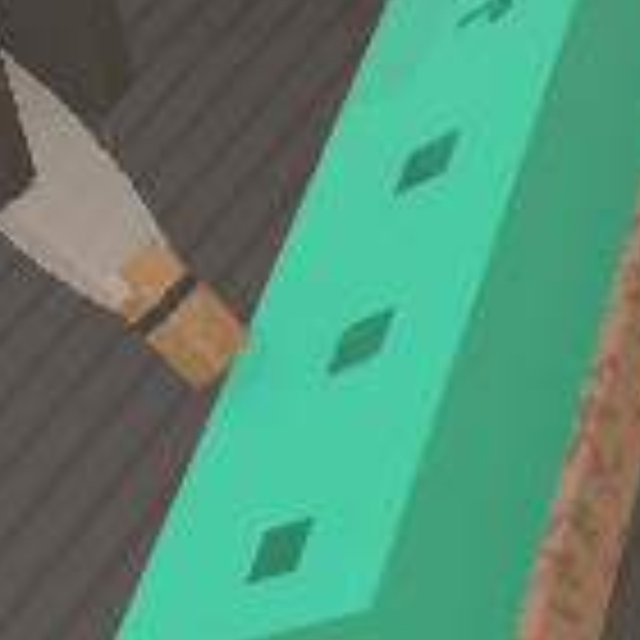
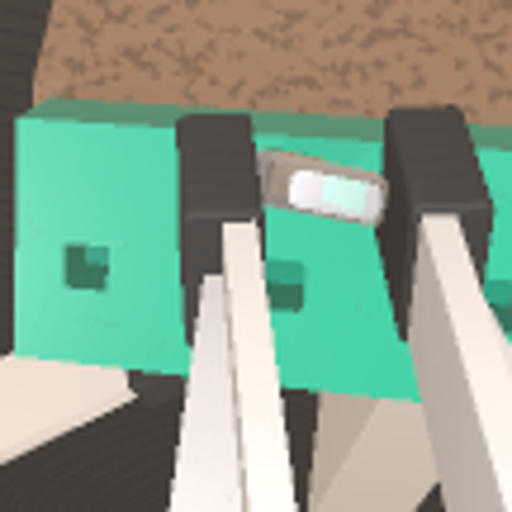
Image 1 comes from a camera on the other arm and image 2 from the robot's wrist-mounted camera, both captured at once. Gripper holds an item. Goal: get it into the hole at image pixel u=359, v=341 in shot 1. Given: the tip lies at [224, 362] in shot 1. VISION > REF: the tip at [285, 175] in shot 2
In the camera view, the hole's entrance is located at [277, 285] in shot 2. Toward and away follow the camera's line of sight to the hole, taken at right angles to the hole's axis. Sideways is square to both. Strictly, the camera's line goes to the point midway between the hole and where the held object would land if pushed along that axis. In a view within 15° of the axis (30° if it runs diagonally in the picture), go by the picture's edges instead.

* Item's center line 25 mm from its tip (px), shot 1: [67, 204]
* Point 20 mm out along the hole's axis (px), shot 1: [235, 214]
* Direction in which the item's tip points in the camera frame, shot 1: [0.72, 0.68, 0.16]
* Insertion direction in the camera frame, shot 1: [0.71, 0.56, 0.43]
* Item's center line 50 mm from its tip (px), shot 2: [332, 194]
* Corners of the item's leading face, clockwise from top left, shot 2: [266, 147], [313, 156], [304, 202], [257, 193]
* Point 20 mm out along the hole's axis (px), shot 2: [257, 330]
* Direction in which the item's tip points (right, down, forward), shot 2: [0.06, 0.00, 1.00]
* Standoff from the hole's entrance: 3.9 mm
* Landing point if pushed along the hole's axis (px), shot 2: [289, 169]
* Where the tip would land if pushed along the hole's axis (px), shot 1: [247, 384]
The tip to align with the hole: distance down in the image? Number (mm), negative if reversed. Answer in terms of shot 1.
-11.8
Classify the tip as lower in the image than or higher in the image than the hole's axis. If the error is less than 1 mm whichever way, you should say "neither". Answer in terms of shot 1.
Lower
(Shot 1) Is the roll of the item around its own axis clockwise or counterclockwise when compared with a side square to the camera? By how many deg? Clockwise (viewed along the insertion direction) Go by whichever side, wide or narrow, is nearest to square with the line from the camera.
Unclear from this view: somewhere between 29° counterclockwise and 66° counterclockwise. I'd look again from closer, or from another side.
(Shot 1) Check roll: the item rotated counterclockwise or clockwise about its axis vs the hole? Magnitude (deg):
Clockwise, 9°
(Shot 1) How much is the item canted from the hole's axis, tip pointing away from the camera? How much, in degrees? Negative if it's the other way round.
-17
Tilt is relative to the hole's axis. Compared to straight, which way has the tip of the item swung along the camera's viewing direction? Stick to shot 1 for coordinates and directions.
Toward the camera
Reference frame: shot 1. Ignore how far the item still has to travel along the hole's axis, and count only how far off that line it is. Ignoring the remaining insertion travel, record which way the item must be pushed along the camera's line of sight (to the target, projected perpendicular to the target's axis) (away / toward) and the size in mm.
Toward, 12.7 mm
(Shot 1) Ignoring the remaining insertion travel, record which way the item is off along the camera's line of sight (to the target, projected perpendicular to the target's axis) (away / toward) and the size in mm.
Away, 12.7 mm
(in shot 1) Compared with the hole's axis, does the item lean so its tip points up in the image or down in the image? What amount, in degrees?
Down, 1°
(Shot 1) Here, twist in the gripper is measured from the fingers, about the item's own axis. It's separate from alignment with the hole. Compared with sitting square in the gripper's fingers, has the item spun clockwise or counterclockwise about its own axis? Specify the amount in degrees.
Clockwise, 13°
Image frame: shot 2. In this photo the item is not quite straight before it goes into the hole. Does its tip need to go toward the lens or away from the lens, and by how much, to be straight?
Toward the lens, 15°
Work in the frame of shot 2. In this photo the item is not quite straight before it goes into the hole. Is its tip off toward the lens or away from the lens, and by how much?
Away from the lens, 15°
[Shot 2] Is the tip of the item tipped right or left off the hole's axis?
Left
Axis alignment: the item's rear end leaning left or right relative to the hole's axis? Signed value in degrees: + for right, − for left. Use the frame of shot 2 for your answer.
7
